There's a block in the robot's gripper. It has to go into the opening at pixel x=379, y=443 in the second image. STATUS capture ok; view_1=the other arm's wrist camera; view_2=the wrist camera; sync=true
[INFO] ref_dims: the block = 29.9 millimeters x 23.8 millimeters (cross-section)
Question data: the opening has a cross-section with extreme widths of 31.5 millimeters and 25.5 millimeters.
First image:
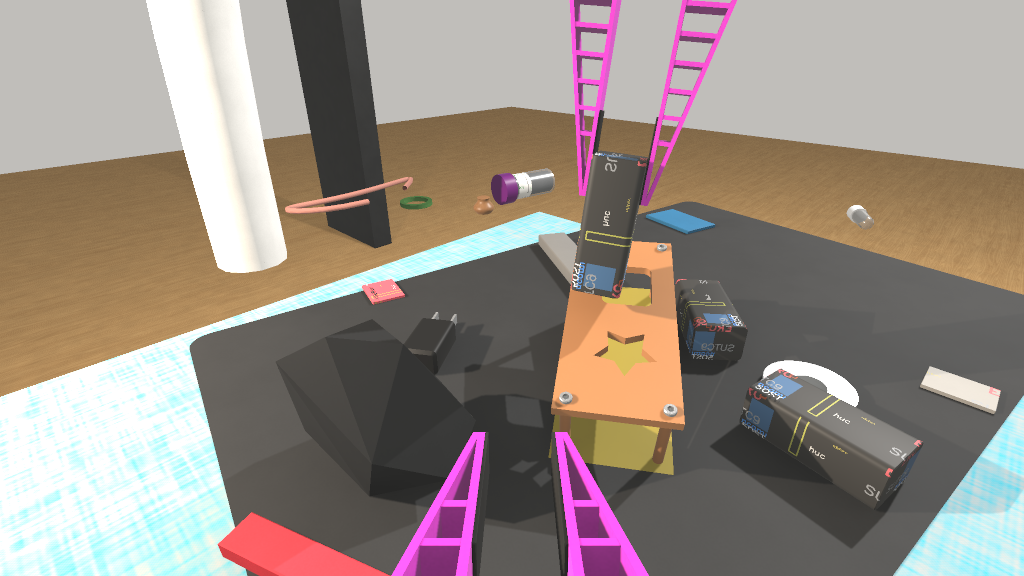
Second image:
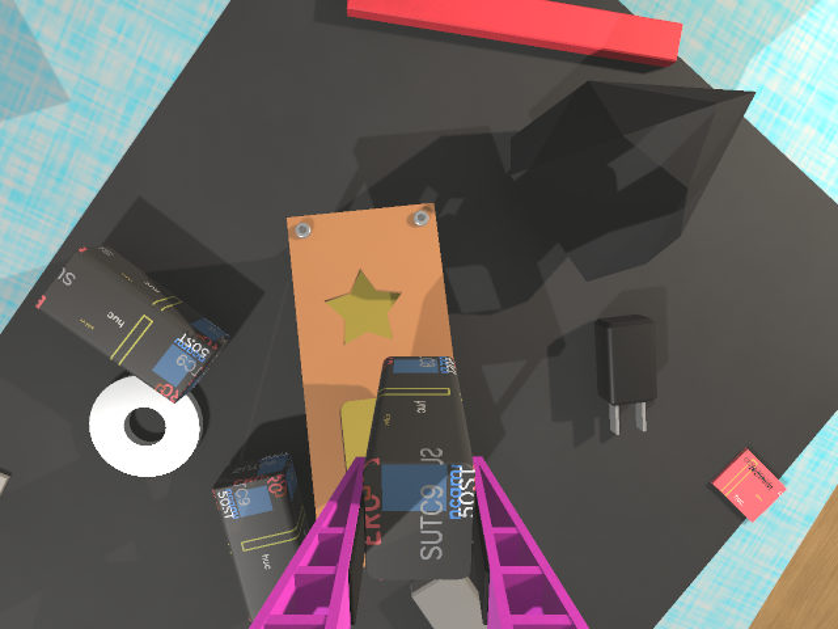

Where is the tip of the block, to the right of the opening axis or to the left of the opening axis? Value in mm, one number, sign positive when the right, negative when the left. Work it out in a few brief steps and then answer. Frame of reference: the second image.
Tip at (419, 397), opening at (379, 443)
Gap along the axis ≈ 10.7 mm
Pushed straight in, it lands at (417, 395)
Its miss has a component of 37.6 px to the right
Scale that way ≈ 2.84 px/mm
Offset = 37.6 / 2.84 = 13.2 mm
So: 13.2
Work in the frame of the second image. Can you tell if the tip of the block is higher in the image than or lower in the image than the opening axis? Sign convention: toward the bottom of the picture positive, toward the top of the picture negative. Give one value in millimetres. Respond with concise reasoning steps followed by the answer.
Tip at (419, 397), opening at (379, 443)
Gap along the axis ≈ 10.7 mm
Pushed straight in, it lands at (417, 395)
Its miss has a component of 47.3 px toward the top of the picture
Scale that way ≈ 2.88 px/mm
Offset = 47.3 / 2.88 = 16.4 mm
So: -16.4
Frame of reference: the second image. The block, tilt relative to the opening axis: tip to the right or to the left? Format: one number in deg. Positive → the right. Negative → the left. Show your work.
Tip at (419, 397)
50 mm back along its center line: (419, 487)
If it were straight, that would be at (430, 411)
The difference has a component of 10.4 px to the left
At about 4.18 px/mm, that's 10.4 / 4.18 = 2.5 mm
Its tail end leans asin(2.5 / 50) = 3° that way, so its tip points to the right
So: 3
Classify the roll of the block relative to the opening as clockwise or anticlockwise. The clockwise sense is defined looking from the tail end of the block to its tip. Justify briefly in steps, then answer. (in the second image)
Across its tip, its midline runs from (383, 397) to (454, 397)
Matched to the opening, that would run from (383, 401) to (454, 394)
So it's rolled about 6° clockwise
So: Clockwise
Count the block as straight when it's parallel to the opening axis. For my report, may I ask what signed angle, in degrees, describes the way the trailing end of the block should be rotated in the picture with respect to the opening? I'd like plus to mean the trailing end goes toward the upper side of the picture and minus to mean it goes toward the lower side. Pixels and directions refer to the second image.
+22°
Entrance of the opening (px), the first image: (627, 284)
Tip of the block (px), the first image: (598, 285)
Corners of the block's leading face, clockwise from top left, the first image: (579, 272), (624, 280), (619, 299), (569, 289)
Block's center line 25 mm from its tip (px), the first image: (606, 236)
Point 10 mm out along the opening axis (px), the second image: (378, 447)
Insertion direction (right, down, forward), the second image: [-0.05, 0.10, 0.99]
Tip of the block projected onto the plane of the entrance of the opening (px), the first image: (596, 300)
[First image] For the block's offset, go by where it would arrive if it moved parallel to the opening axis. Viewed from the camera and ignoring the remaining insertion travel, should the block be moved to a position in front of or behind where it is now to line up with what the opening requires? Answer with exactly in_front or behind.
behind
